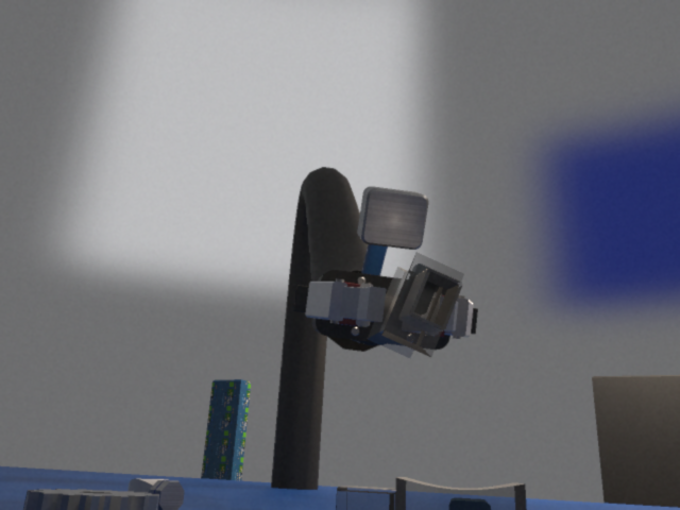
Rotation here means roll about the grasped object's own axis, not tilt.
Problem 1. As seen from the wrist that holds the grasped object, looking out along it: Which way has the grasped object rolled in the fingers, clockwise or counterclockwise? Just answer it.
counterclockwise

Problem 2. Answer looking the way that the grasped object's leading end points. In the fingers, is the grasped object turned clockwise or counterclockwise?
counterclockwise
